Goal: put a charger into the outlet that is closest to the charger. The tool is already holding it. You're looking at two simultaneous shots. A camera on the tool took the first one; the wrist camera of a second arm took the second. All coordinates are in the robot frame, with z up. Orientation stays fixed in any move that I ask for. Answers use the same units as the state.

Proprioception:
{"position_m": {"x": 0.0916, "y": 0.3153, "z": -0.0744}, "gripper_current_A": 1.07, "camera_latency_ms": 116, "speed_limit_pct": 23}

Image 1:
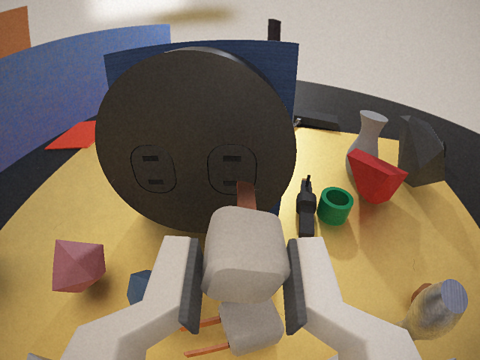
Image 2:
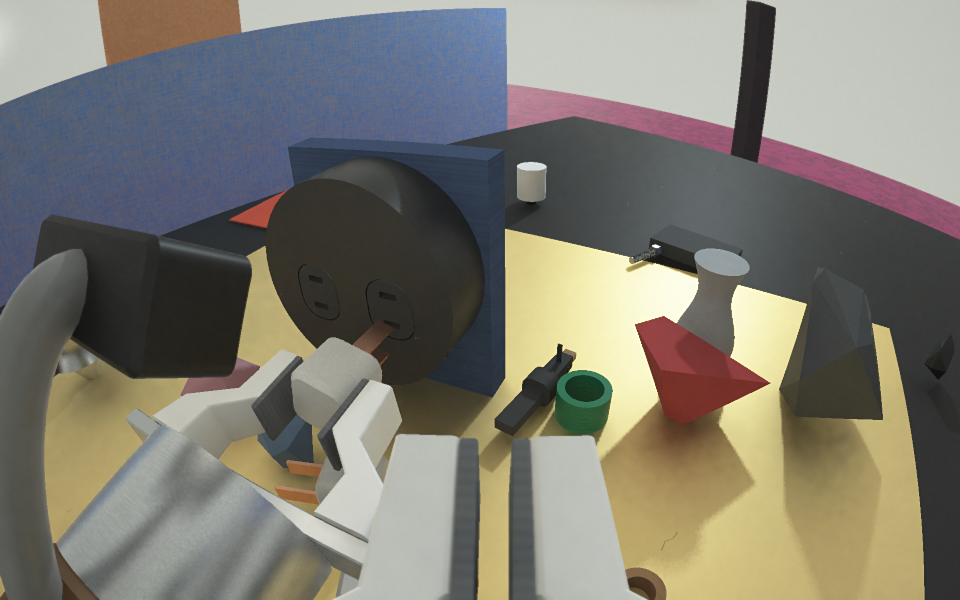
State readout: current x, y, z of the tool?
{"x": 0.0916, "y": 0.3153, "z": -0.0744}
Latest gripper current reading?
1.07 A
